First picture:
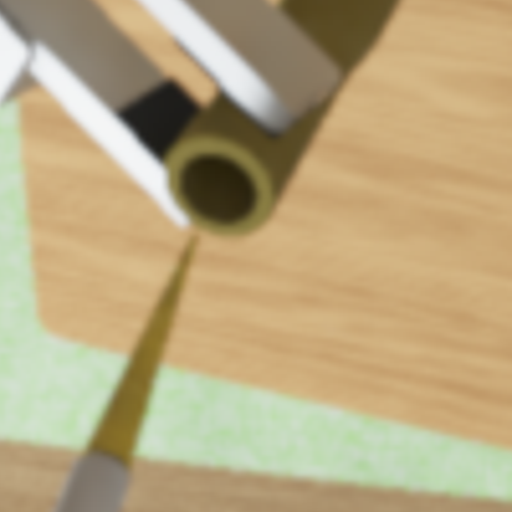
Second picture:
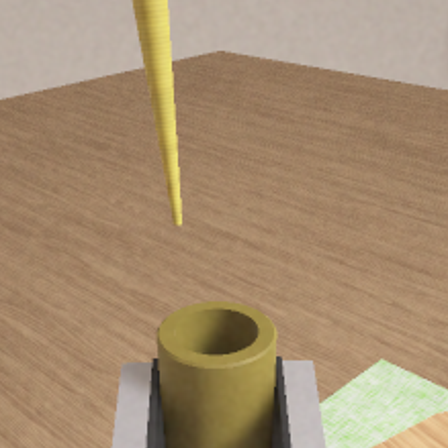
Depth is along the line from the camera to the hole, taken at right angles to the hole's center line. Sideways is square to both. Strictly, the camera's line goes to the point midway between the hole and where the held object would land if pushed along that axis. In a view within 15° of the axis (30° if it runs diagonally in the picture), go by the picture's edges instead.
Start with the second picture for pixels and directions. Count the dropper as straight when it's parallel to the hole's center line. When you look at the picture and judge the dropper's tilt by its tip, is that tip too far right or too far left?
The tip is too far right.
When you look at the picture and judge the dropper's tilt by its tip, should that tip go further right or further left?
The tip should go further left.
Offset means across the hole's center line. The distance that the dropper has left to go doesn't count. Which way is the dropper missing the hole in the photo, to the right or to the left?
It's missing it to the left.
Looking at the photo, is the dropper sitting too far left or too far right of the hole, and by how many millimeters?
Too far left, 5 mm
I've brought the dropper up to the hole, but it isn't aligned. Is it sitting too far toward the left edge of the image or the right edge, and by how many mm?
The left edge, 5 mm
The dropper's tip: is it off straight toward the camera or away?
Toward, by 6°.
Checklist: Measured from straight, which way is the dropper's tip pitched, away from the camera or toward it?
The tip is pitched 6° toward the camera.
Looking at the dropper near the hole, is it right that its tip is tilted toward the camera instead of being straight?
Yes
